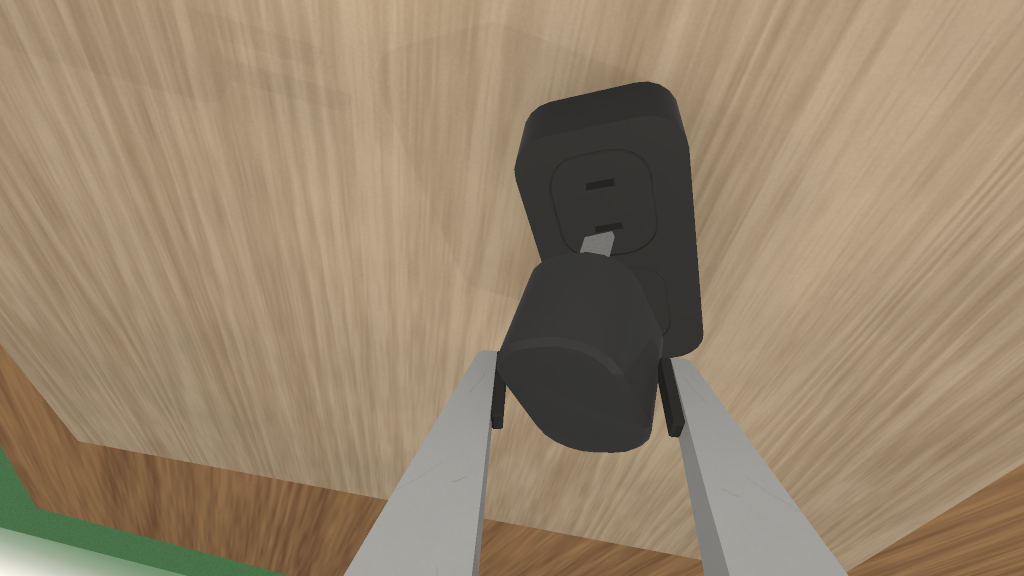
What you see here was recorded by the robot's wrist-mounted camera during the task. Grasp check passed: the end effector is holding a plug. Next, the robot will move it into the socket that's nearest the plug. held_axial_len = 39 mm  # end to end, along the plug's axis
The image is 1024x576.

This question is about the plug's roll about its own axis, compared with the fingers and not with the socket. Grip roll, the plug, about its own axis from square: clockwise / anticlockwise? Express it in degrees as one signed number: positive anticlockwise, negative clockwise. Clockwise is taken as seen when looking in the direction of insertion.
+28
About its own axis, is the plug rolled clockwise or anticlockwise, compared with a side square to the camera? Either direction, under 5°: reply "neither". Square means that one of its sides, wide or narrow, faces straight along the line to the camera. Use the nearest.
anticlockwise
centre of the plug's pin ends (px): [610, 257]
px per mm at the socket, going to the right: 4.2
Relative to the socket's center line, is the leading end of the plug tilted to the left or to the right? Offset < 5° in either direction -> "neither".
right
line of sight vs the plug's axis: 41°
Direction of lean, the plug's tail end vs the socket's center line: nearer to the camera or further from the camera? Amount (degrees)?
further, 2°
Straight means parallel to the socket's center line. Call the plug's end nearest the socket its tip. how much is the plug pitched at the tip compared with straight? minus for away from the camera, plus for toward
+2°
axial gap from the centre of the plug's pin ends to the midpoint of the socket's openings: 17.6 mm
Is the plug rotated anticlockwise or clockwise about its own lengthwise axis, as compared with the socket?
anticlockwise
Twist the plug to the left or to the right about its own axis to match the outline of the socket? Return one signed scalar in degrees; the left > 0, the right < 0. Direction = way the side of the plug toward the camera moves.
-12
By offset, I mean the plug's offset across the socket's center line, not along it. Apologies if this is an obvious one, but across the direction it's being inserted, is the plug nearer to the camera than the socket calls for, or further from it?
further
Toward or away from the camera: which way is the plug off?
Away from the camera
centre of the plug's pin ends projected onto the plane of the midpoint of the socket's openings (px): [609, 213]
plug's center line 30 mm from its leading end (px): [582, 364]
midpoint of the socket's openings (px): [604, 207]
